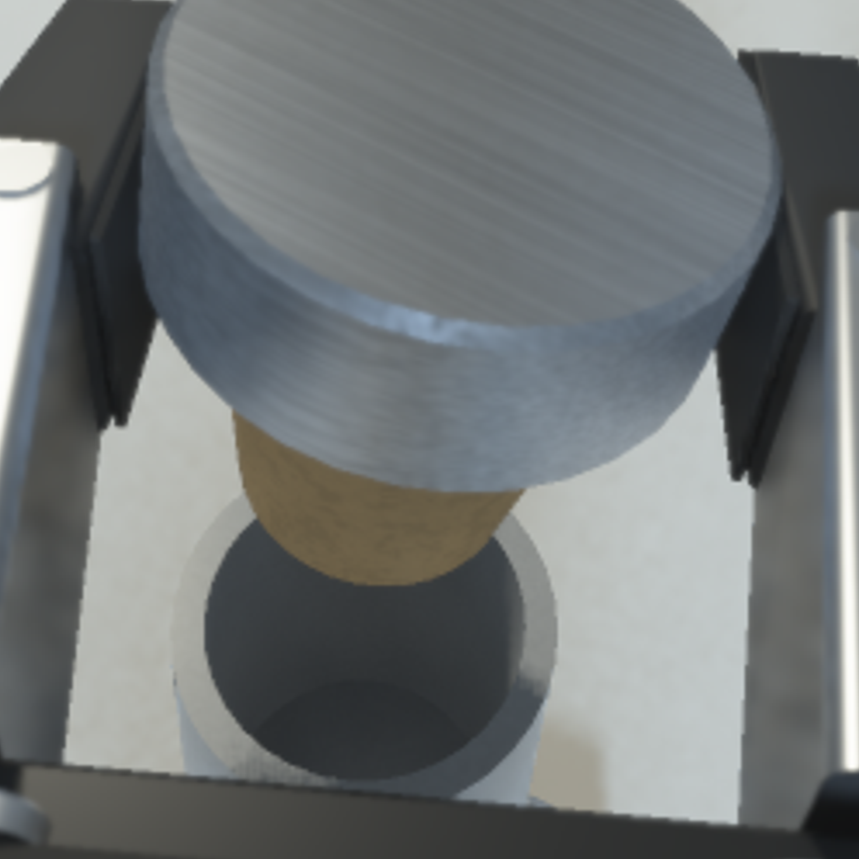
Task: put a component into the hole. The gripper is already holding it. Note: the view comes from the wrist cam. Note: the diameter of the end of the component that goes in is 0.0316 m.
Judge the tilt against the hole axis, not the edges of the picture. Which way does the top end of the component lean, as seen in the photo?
Right
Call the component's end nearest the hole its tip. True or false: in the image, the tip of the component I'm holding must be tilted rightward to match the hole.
True
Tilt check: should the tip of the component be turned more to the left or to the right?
right
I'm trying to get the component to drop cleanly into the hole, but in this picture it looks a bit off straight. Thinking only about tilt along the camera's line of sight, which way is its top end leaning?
Toward the camera
